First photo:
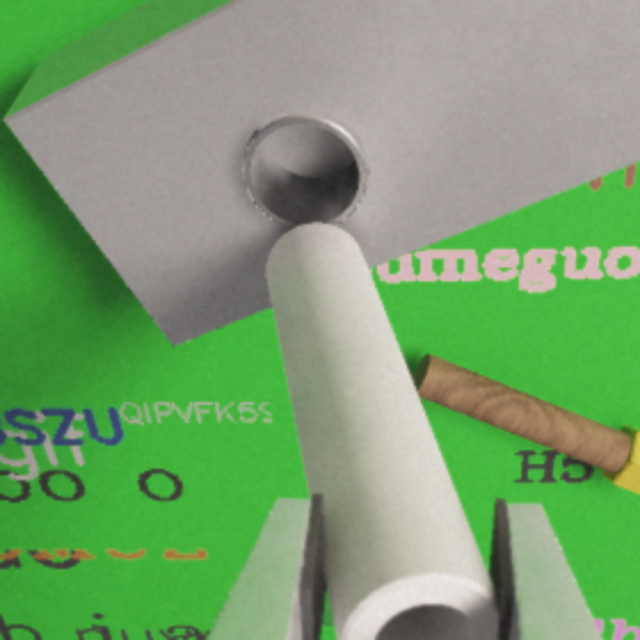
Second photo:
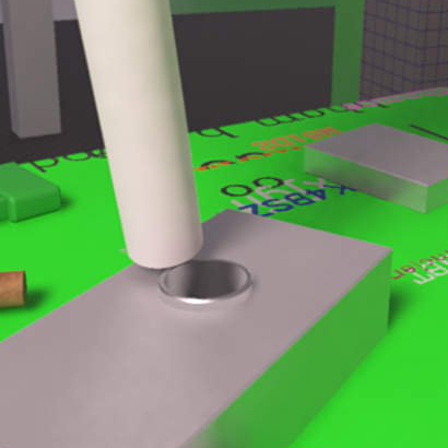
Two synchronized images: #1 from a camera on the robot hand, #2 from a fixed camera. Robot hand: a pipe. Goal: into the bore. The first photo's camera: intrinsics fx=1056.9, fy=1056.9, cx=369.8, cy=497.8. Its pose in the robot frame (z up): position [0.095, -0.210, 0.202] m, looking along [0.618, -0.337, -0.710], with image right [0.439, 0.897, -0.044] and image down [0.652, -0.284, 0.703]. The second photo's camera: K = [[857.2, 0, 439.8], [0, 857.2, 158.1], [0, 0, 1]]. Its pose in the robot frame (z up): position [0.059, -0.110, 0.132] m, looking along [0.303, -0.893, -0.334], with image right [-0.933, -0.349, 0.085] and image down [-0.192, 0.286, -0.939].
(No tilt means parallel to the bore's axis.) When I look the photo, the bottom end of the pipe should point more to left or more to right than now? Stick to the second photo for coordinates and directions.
left
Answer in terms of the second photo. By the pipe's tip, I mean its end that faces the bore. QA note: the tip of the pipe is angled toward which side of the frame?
Right
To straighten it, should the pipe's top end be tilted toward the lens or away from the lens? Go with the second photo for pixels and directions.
Away from the lens, 13 degrees.
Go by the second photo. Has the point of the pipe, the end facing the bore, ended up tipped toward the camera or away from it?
Away from it
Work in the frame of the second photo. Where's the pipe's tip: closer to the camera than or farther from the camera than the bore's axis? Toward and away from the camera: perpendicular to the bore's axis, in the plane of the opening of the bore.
farther
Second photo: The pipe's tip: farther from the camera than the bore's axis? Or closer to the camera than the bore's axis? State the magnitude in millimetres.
farther, 15 mm
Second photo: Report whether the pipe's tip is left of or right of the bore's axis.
left
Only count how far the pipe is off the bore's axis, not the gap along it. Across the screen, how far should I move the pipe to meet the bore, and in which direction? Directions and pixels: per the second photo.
9 mm to the right
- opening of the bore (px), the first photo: [305, 176]
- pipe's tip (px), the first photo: [315, 270]
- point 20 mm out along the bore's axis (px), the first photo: [294, 236]
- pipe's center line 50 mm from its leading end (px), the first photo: [355, 406]
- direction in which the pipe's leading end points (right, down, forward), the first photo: [-0.16, -0.58, 0.80]
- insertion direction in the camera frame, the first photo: [0.04, -0.70, 0.71]
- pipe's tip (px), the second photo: [165, 243]
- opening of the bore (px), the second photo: [206, 278]
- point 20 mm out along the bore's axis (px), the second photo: [205, 202]
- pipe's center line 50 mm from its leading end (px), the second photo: [134, 68]
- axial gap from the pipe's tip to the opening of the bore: 2 mm
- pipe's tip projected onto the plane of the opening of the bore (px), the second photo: [165, 252]
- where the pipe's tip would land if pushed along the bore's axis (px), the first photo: [316, 263]
